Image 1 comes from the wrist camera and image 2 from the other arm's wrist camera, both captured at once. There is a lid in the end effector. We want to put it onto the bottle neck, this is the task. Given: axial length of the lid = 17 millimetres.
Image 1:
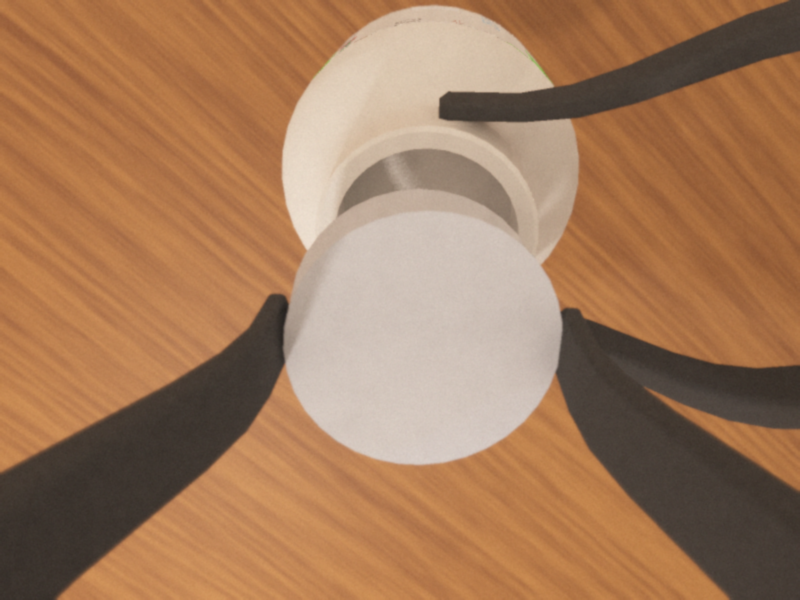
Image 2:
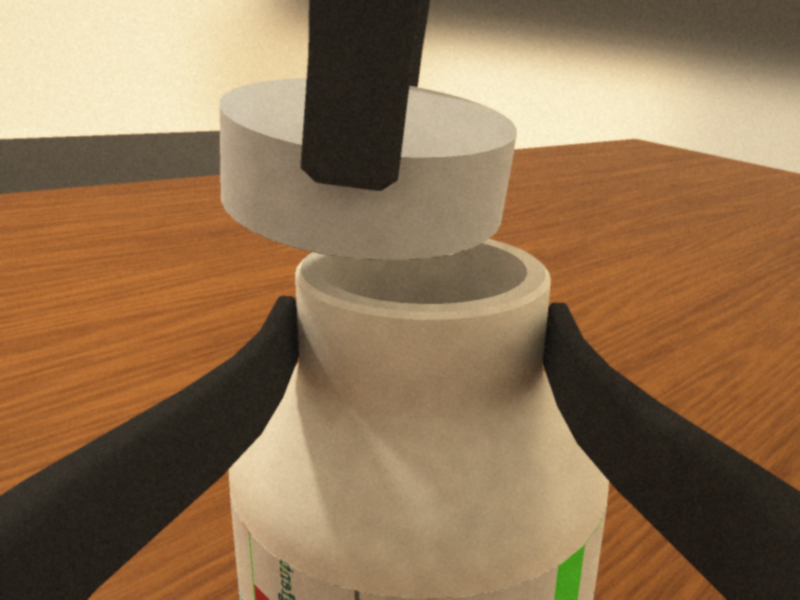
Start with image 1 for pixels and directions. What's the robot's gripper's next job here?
Tilt the lid's back end 6 degrees left and 6 degrees to the far side, pivoting on its leading end. Shift the lid 1.1 mm right and 11.7 mm to the near side. Then slide it straight on.
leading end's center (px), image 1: (416, 311)
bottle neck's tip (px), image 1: (425, 239)
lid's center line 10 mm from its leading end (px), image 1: (420, 331)
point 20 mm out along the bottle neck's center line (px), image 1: (424, 278)
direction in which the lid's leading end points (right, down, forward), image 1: [-0.06, -0.37, 0.93]
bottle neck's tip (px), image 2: (422, 265)
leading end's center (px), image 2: (363, 200)
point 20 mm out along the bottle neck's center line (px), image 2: (425, 163)
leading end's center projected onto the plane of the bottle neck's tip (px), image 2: (363, 261)
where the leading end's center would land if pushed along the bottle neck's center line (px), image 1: (418, 286)
